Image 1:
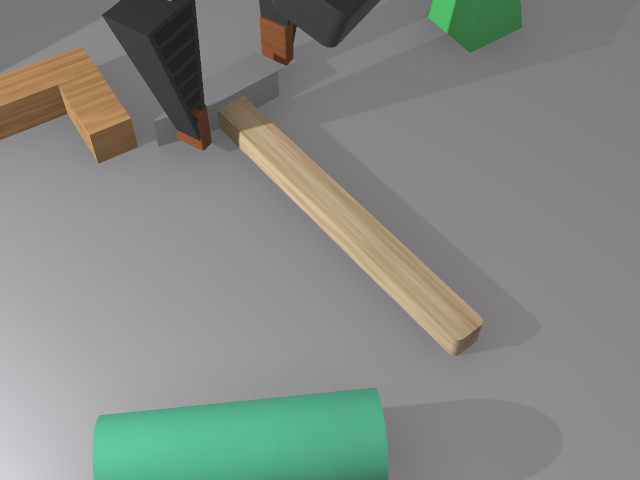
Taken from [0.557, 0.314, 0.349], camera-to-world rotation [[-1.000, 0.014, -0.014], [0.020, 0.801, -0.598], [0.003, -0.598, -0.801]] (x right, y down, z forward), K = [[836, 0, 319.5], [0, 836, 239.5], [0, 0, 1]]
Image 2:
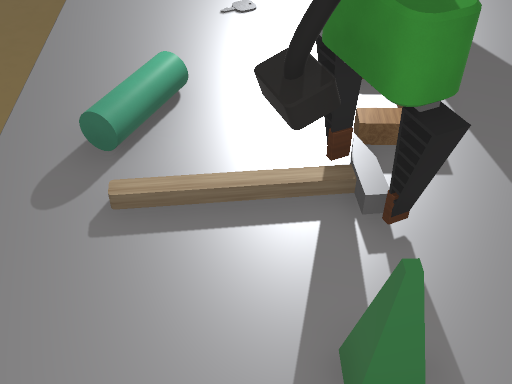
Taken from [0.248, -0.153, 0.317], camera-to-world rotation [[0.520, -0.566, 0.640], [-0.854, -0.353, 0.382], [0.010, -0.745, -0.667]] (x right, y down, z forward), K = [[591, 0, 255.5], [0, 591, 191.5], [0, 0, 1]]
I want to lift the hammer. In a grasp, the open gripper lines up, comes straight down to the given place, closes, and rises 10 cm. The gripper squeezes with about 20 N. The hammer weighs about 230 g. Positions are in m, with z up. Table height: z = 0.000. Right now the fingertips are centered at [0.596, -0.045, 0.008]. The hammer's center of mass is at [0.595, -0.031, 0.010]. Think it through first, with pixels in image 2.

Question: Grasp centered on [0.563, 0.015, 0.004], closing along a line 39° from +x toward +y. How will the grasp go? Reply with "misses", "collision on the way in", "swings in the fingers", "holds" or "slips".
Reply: Open fingertips: [271, 157] and [286, 218]
Their height above the table: 0.004 m
Way in: clear.
The fingers overlap it by 0.011 m from their tips.
Width at the pads: 0.018 m
Once gripped, the pads press on it head-on.
Weight: about 230 g
Center of mass: [347, 178], 0.056 m horizontally from the middle of where it's gripped
The pads can hold that.
Answer: holds
